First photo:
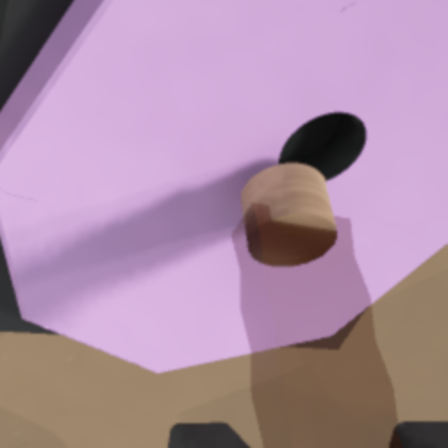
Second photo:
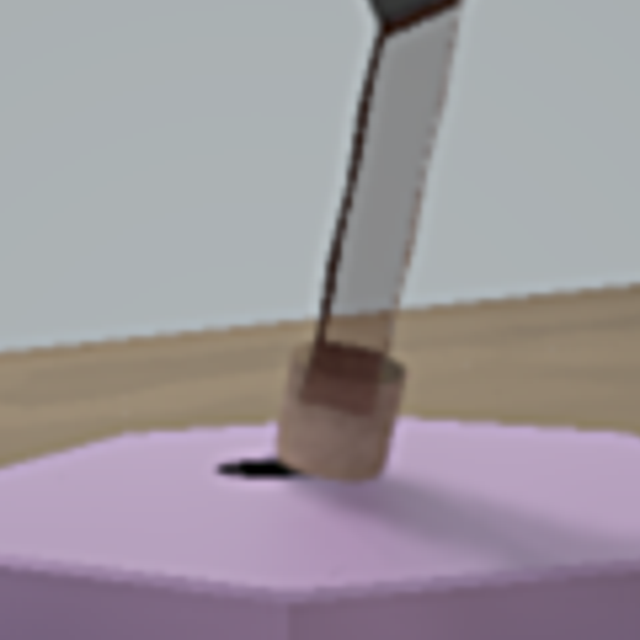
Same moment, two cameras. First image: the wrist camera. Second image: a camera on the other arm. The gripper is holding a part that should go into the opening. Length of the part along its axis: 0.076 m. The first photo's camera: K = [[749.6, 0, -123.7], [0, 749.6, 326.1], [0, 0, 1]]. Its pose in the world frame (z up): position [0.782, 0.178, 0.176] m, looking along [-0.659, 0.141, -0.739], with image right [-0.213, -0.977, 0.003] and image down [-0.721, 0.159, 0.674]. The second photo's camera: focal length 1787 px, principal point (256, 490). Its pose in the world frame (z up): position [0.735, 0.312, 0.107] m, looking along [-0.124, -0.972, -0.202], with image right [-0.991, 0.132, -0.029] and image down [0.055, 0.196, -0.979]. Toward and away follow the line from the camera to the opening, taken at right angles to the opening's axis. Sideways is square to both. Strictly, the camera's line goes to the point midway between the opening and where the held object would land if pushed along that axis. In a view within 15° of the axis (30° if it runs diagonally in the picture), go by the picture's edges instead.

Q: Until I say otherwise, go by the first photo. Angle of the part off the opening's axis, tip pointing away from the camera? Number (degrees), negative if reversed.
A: -1
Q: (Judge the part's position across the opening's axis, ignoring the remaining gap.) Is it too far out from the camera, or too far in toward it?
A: Too far out from the camera, 0.7 mm.
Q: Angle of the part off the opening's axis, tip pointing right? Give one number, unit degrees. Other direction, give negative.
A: 16
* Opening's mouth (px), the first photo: (322, 150)
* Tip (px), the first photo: (282, 190)
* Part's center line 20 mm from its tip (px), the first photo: (300, 286)
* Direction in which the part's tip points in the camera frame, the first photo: [0.17, -0.81, 0.56]
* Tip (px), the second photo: (329, 459)
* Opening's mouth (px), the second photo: (273, 467)
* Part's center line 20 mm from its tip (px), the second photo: (366, 279)
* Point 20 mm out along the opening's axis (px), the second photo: (268, 284)
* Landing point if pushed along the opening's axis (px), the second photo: (329, 475)
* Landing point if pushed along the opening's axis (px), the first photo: (277, 184)
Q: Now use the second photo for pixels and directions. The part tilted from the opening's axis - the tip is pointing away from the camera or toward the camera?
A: Away
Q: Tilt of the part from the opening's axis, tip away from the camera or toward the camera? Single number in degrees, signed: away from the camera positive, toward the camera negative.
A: 11
